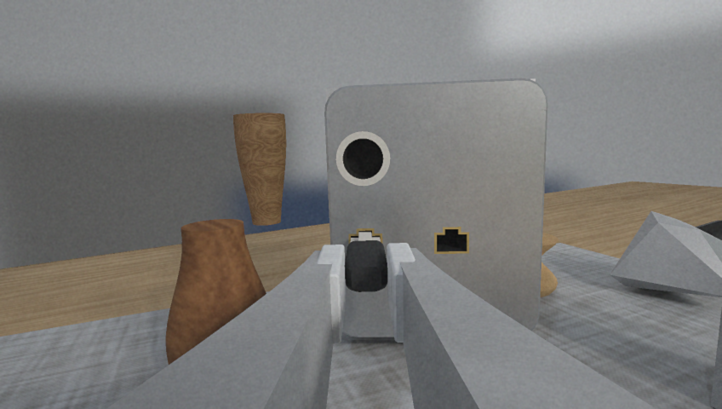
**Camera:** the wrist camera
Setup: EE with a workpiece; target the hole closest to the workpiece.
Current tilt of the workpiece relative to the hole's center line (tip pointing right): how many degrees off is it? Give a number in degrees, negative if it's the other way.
-3.6

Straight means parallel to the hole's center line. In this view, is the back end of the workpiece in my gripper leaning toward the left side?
No

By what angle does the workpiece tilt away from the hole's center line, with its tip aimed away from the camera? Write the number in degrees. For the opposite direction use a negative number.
0.9

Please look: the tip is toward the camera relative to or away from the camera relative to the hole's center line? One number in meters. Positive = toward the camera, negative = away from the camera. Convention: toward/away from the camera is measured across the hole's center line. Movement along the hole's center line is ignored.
0.0000
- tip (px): (365, 245)
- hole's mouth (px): (365, 244)
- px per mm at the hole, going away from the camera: 2.4
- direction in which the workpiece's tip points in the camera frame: [0.00, -0.16, 0.99]
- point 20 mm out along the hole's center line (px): (362, 258)
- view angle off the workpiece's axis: 14.8°
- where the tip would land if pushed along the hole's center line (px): (365, 244)
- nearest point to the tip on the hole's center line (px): (365, 245)
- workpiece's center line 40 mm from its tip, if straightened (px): (357, 279)
